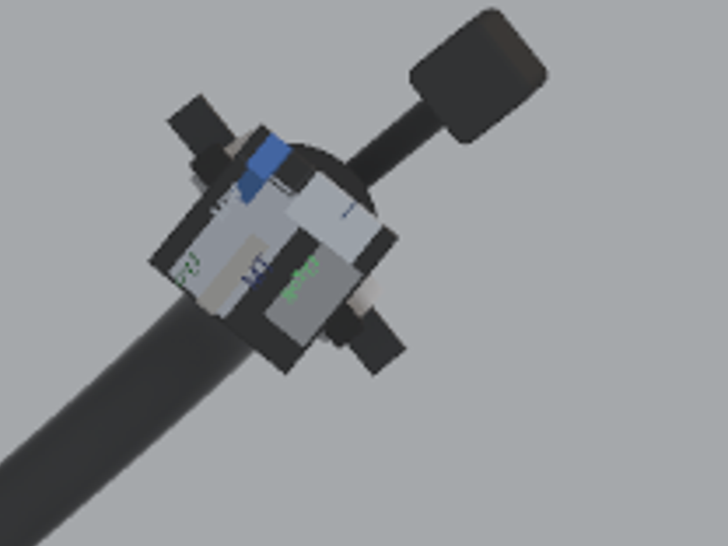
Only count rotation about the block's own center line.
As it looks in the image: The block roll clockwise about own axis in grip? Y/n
no

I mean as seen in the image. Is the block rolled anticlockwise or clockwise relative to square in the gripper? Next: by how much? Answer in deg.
12 degrees anticlockwise

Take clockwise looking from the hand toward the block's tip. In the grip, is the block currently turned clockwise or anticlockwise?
clockwise

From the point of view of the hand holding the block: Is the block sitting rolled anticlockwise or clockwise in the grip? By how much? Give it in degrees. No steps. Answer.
12 degrees clockwise
